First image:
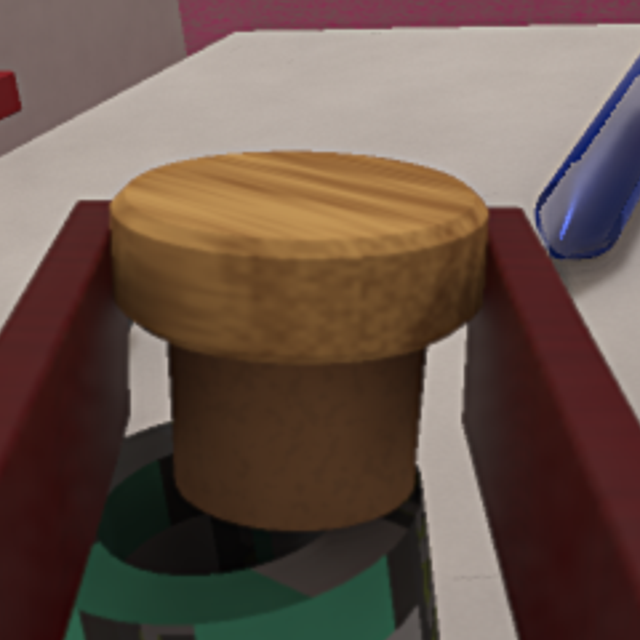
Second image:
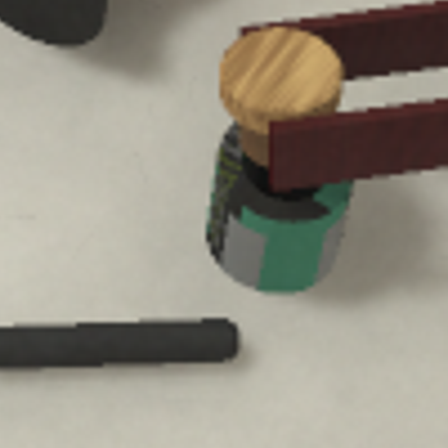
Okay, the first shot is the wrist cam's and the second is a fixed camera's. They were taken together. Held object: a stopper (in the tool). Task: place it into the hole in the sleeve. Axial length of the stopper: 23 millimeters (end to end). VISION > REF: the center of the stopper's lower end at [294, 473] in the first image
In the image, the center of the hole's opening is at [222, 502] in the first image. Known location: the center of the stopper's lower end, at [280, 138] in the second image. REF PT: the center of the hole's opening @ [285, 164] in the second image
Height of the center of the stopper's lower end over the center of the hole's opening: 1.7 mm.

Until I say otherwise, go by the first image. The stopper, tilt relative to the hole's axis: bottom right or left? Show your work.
Bottom at [294, 473]
20 mm back along its center line: [298, 231]
If it were straight, that would be at [259, 240]
The difference has a component of 40.7 px right
At about 13.38 px/mm, that's 40.7 / 13.38 = 3.0 mm
Its upper end leans asin(3.0 / 20) = 9° that way, so its bottom points left
Final answer: left

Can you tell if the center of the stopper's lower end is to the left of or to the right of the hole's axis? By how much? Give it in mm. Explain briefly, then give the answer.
Bottom at [294, 473], hole at [222, 502]
Gap along the axis ≈ 1.7 mm
Pushed straight in, it lands at [297, 492]
Its miss has a component of 76.0 px right
Scale that way ≈ 12.53 px/mm
Offset = 76.0 / 12.53 = 6.1 mm
Final answer: right, 6.1 mm

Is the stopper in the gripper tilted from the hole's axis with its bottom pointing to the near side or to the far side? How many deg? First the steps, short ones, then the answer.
If it were straight, the stopper would be seen about 60° from end-on
It's seen about 64° from end-on
Its upper end leans 64 - 60 = 4° to the far side, so its bottom points to the near side
Final answer: near side, 4°

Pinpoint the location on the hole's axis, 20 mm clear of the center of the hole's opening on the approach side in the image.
[182, 272]

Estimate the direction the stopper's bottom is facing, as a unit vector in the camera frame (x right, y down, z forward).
[-0.01, 0.95, 0.30]

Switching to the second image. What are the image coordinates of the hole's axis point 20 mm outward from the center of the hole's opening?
[295, 111]

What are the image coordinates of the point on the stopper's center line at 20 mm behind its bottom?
[280, 77]

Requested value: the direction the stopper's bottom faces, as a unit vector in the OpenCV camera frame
[0.06, 0.83, 0.56]

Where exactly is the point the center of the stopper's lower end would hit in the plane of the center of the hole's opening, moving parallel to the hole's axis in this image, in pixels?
[279, 143]
